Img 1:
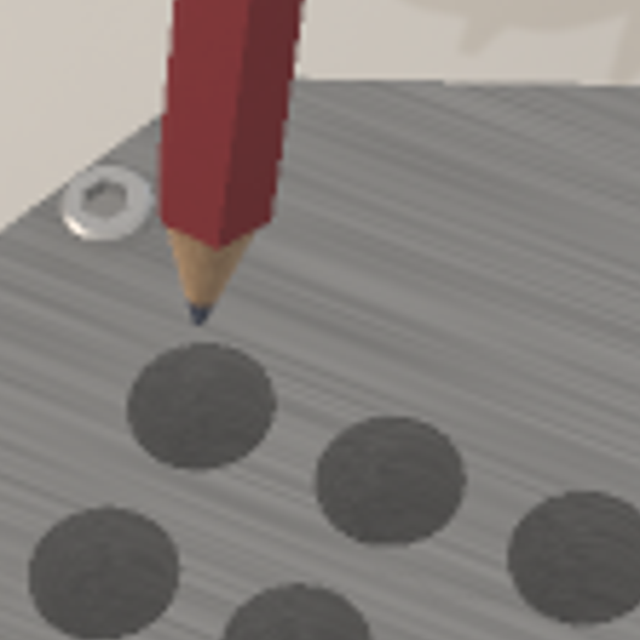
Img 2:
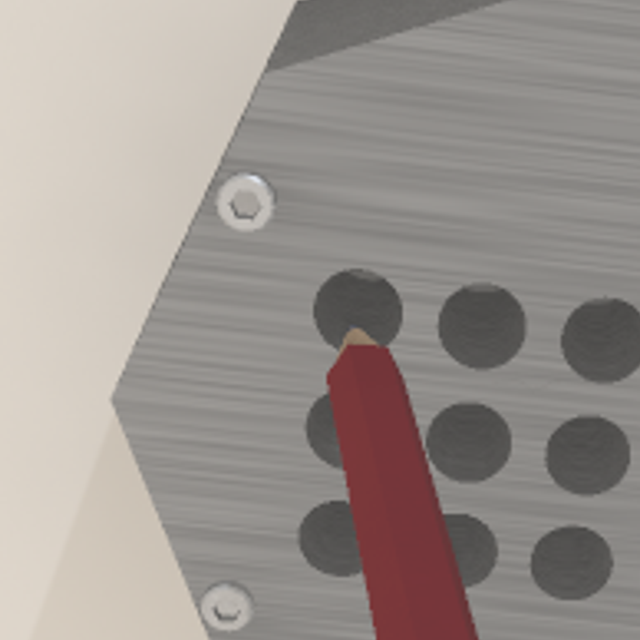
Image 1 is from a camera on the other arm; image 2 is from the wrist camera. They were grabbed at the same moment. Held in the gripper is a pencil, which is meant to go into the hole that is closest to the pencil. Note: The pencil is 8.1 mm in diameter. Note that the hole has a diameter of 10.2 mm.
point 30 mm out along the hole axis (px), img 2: (339, 413)
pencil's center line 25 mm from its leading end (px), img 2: (372, 410)
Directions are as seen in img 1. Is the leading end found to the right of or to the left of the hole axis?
right
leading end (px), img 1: (198, 321)
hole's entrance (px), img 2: (358, 312)
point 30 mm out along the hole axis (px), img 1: (163, 160)
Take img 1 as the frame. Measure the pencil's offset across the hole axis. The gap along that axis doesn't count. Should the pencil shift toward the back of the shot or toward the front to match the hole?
Toward the front
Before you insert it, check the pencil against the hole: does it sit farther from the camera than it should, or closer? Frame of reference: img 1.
Farther
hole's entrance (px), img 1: (201, 406)
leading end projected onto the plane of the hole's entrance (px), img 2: (358, 300)
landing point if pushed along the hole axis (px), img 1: (209, 389)
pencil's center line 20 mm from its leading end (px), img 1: (218, 161)
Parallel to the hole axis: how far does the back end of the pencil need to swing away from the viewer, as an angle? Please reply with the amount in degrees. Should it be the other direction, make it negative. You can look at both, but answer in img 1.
2.9
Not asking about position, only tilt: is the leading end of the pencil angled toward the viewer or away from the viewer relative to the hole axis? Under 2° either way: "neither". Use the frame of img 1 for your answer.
away
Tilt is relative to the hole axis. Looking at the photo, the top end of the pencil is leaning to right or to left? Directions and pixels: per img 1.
right
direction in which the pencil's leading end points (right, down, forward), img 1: [-0.10, 0.52, 0.85]
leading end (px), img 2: (353, 327)
